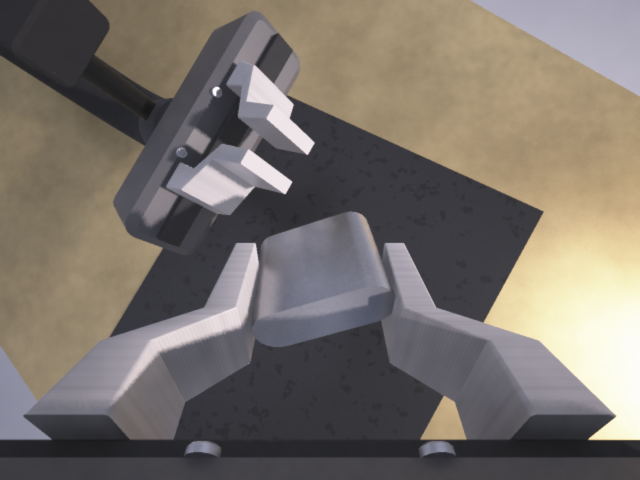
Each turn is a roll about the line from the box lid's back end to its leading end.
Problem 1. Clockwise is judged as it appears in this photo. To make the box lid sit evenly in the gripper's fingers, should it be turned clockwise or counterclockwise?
clockwise
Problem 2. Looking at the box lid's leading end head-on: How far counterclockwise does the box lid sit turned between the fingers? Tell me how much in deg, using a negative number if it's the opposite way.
-18
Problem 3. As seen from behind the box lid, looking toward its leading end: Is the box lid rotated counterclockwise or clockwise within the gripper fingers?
counterclockwise
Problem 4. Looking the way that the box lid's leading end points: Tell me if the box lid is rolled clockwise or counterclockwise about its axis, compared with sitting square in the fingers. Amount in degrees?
18° counterclockwise
